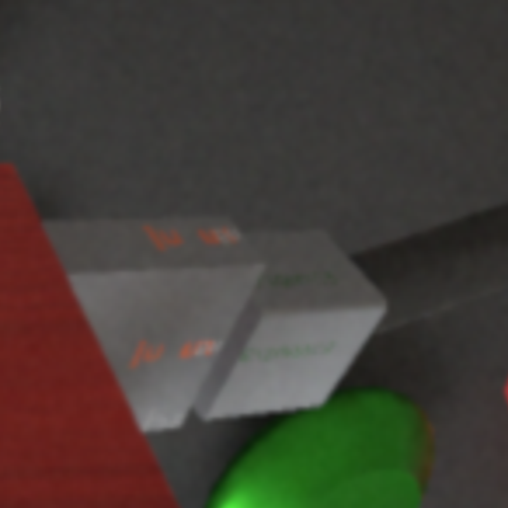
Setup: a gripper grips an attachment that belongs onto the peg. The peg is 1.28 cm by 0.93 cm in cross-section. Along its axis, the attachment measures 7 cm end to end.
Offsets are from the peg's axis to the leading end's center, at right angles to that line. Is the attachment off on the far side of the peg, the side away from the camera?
No

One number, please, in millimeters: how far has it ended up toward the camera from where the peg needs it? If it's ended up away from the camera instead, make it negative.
+3.9 mm

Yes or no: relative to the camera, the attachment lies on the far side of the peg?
No

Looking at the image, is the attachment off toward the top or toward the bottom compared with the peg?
It's off toward the bottom of the image.

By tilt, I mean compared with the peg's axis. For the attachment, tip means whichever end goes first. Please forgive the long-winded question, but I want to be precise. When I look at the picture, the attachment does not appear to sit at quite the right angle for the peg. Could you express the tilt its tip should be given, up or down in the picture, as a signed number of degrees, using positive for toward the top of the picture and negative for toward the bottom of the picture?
+11.8°

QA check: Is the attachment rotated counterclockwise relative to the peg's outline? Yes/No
No

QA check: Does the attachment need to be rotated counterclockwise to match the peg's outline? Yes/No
Yes

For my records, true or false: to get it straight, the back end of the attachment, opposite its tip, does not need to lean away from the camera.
False

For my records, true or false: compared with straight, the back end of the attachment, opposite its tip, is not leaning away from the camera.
True
